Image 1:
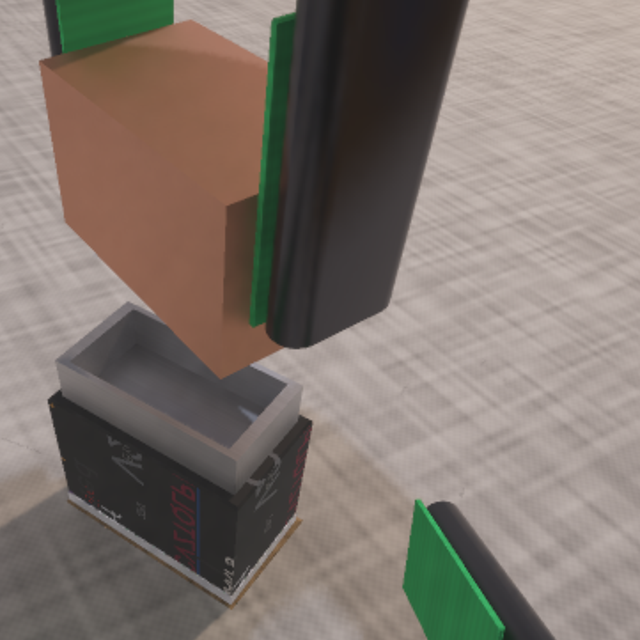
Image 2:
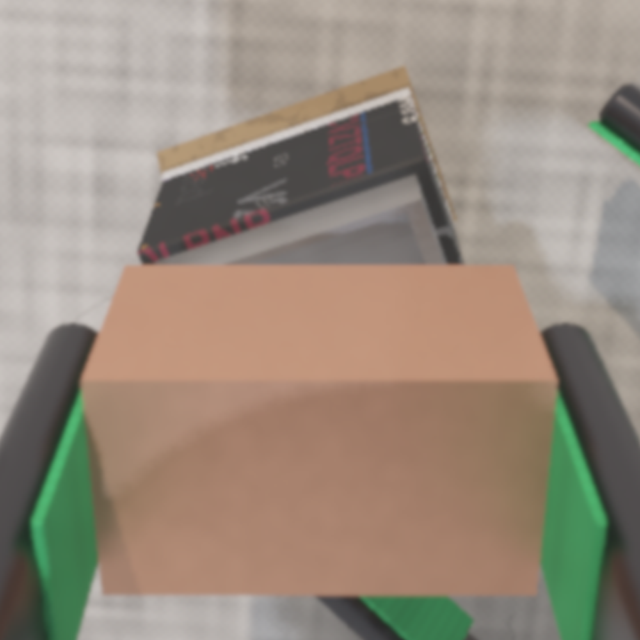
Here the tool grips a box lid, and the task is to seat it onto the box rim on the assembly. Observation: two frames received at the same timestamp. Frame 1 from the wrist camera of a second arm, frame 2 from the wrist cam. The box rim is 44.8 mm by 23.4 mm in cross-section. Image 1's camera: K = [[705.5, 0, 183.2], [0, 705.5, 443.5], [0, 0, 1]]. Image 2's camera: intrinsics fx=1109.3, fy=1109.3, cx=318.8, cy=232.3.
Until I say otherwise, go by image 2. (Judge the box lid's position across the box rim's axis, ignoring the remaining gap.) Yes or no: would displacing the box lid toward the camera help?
No
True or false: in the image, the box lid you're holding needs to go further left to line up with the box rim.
True
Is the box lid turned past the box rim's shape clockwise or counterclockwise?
clockwise
